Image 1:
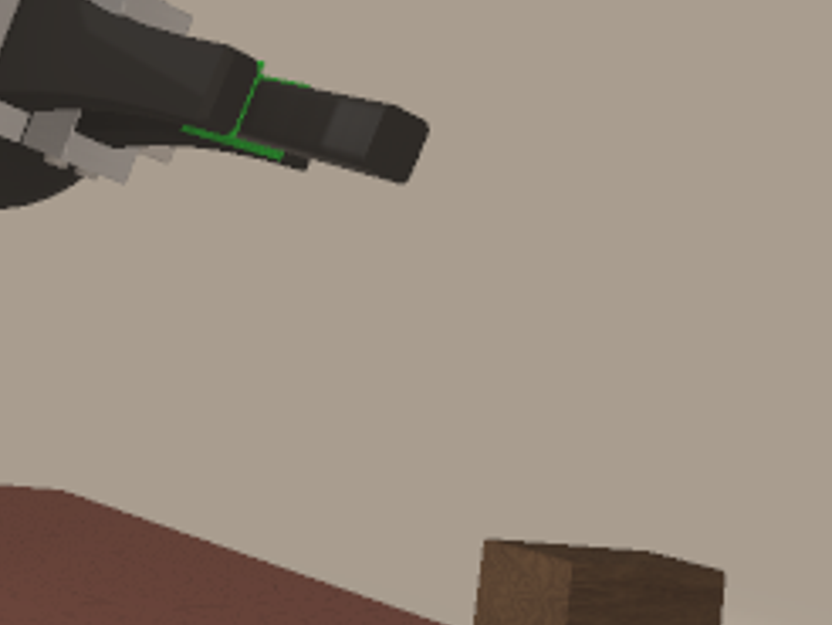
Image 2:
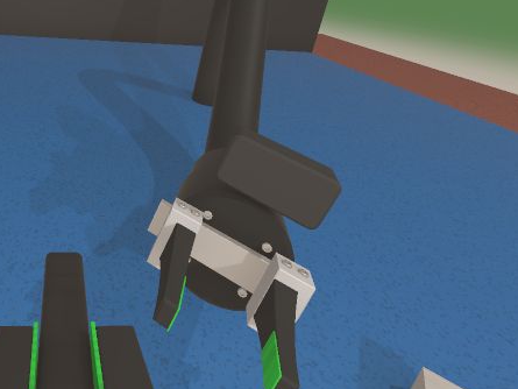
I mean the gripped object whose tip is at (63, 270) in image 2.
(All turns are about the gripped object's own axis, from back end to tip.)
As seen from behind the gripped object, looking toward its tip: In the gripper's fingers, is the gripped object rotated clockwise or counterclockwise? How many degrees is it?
0°
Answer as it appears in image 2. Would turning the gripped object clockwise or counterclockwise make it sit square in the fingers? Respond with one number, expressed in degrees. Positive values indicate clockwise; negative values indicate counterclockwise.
0
